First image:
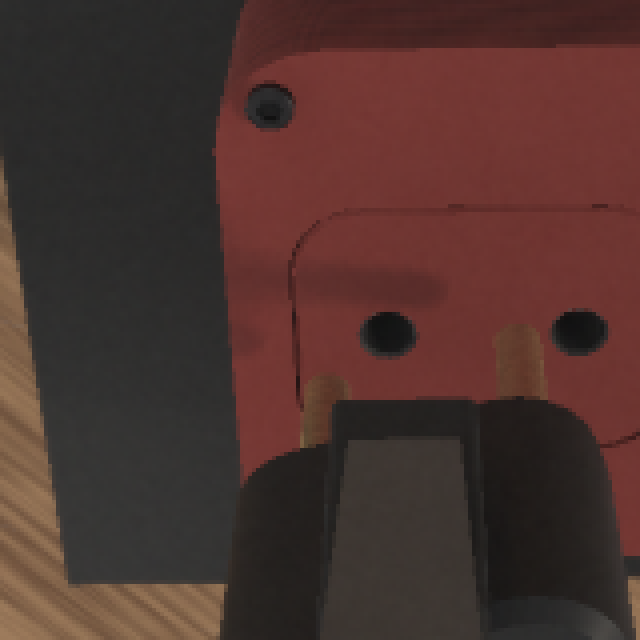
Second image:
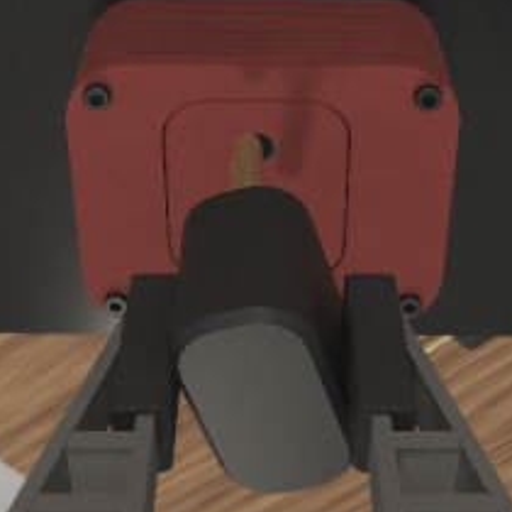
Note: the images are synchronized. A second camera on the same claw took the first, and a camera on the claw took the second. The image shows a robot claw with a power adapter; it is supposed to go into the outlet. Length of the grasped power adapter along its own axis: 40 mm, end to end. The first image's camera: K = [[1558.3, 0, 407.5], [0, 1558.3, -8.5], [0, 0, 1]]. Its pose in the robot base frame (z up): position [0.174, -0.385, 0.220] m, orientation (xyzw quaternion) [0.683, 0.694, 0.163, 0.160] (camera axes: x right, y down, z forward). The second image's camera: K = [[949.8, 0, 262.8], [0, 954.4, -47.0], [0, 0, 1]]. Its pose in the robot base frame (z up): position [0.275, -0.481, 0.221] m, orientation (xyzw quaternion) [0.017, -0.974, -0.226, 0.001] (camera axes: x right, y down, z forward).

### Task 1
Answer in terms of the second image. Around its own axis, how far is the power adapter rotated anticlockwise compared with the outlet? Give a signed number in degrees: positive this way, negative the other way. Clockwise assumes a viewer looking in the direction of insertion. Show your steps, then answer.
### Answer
Across its tip, its midline runs from [253, 193] to [278, 186]
Matched to the outlet, that would run from [252, 189] to [279, 189]
So it's rolled about 17° anticlockwise
Answer: 17
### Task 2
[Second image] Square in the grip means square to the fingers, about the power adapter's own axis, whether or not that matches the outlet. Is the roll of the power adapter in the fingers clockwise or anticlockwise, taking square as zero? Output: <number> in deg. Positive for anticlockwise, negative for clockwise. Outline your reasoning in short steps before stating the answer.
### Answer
Across its tip, its midline runs from [253, 193] to [278, 186]
Square in the fingers, that would run from [252, 189] to [279, 189]
So it's rolled about 17° anticlockwise
Answer: 17
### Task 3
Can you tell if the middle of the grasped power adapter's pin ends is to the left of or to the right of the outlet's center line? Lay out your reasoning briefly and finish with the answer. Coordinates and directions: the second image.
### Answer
Tip at [265, 189], outlet at [256, 194]
Gap along the axis ≈ 6.2 mm
Pushed straight in, it lands at [266, 164]
Its miss has a component of 9.1 px to the right
Scale that way ≈ 6.08 px/mm
Offset = 9.1 / 6.08 = 1.5 mm
Answer: Right
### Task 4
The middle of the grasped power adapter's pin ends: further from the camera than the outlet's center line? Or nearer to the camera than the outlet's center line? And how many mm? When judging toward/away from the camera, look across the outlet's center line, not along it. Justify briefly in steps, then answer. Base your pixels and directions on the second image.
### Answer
The second image: tip at [265, 189], outlet at [256, 194]
The first image: tip at [421, 363], outlet at [483, 334]
Let g be the gap along the axis, d the offset away from the second image's camera, and s the offset to the right in the second image
s ≈ 1.5 mm
In the second image it looks -0.7 mm out along the axis: 0.65 g + 0.76 d - 0.01 s = -0.7
In the first image it looks -6.1 mm across the axis (right is positive): 1.0 d + 0.07 s = -6.1
Solving: g = 6.2 mm, d = -6.2 mm
Answer: 6.2 mm nearer
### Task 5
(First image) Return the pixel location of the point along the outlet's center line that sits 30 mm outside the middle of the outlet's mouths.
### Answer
[499, 568]
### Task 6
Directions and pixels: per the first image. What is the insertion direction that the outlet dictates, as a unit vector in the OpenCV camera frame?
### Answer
[0.00, -0.45, 0.90]
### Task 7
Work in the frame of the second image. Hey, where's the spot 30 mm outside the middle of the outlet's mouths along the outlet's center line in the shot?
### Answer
[253, 340]
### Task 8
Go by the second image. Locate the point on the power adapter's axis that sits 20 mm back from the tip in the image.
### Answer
[266, 286]
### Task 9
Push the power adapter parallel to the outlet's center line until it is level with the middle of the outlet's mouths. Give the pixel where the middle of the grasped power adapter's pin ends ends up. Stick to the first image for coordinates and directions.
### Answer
[421, 322]
